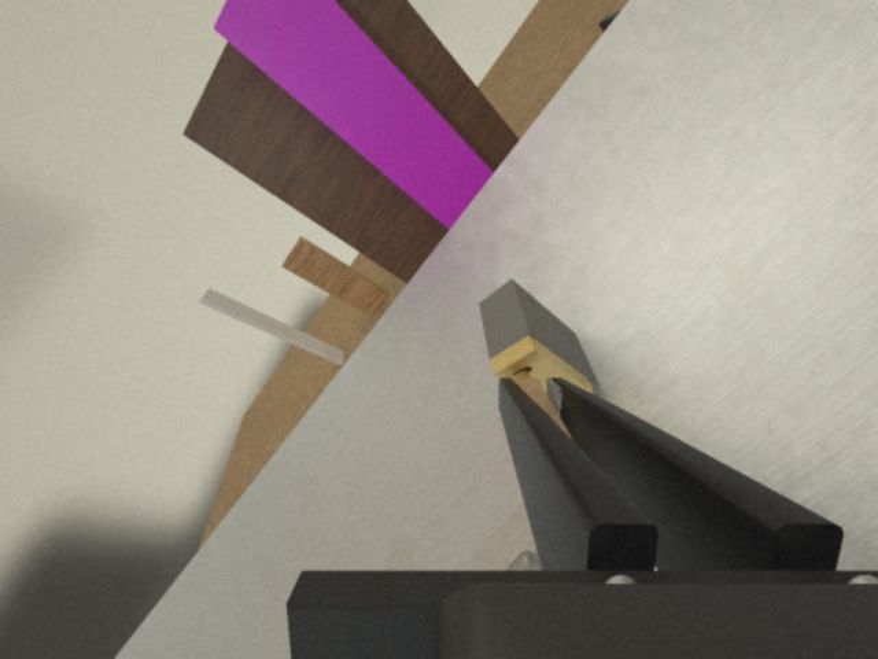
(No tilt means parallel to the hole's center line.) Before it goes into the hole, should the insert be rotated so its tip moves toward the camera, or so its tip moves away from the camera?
It should be rotated so its tip moves toward the camera.
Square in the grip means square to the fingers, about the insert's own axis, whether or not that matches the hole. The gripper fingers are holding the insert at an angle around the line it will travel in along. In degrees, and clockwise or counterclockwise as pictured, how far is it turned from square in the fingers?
26 degrees, counterclockwise
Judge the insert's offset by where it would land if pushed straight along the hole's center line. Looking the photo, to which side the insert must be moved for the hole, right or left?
Right
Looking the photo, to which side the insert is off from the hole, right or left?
Left
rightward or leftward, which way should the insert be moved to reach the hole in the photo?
rightward
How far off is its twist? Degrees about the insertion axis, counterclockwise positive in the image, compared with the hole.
-22
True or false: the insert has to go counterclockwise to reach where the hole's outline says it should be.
True.
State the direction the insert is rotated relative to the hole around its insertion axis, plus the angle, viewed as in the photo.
clockwise, 22°
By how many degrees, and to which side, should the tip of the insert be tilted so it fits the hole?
11° to the right
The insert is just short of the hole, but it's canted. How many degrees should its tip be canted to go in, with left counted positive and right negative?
-11°
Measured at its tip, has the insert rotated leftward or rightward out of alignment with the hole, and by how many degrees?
Leftward, 11°
